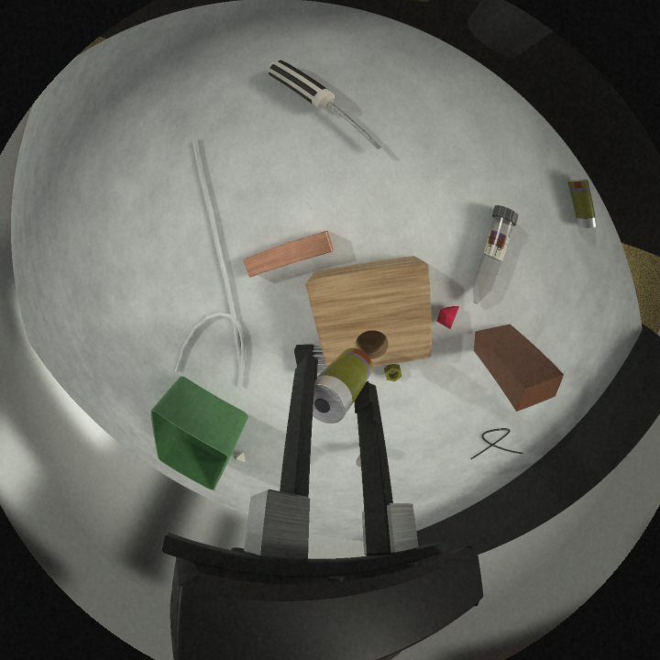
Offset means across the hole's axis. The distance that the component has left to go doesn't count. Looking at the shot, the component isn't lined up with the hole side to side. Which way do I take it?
Right
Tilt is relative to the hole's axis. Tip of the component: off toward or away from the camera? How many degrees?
Away, 9.3°
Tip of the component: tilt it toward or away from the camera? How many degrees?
Toward, 9.3°
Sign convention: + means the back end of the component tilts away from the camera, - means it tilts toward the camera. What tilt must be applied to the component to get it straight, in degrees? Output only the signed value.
+9.3
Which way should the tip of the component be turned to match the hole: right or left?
Left
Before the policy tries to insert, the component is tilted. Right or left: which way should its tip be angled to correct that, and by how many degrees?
Left, 19.7 degrees
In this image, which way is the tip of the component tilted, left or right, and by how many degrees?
Right, 19.7 degrees
